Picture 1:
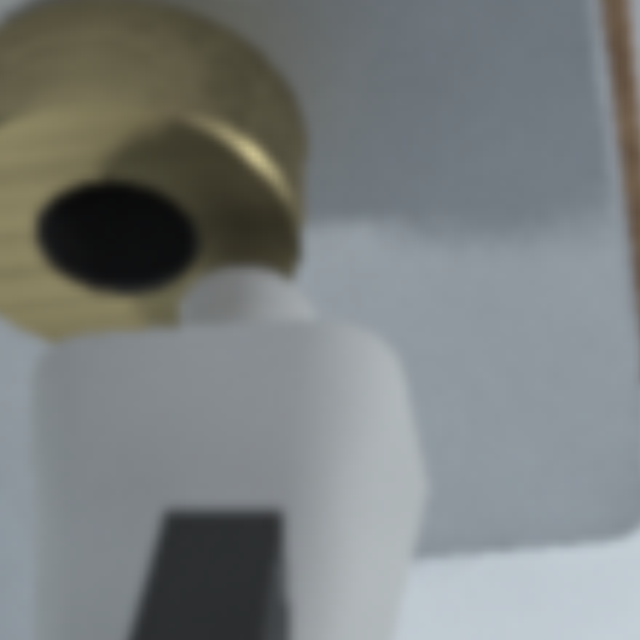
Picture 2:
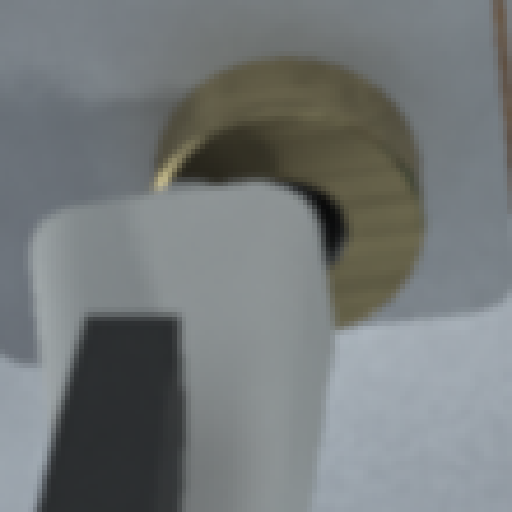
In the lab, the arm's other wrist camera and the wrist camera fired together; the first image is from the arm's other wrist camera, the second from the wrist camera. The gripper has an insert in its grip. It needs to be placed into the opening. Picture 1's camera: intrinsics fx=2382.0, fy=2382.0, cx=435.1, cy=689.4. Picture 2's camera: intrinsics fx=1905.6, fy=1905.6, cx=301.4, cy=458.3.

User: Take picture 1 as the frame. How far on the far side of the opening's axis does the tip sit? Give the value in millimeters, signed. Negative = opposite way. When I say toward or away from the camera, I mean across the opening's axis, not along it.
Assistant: +1.9

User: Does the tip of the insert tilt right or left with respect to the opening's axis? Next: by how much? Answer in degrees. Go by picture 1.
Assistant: Right, 2 deg

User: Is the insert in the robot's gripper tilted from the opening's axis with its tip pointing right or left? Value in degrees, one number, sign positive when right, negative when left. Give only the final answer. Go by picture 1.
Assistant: +2
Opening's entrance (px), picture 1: (117, 239)
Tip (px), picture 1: (247, 312)
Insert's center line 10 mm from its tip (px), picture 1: (233, 445)
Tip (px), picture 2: (187, 221)
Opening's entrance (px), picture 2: (287, 232)
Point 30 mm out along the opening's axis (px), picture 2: (284, 494)
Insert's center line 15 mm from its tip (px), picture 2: (184, 347)
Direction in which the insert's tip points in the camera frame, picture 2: [-0.03, -0.67, 0.74]
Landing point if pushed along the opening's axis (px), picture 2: (189, 200)
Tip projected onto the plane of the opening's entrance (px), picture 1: (250, 275)

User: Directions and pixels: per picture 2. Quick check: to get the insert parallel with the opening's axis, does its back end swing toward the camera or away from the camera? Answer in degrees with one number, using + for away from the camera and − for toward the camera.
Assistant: -1
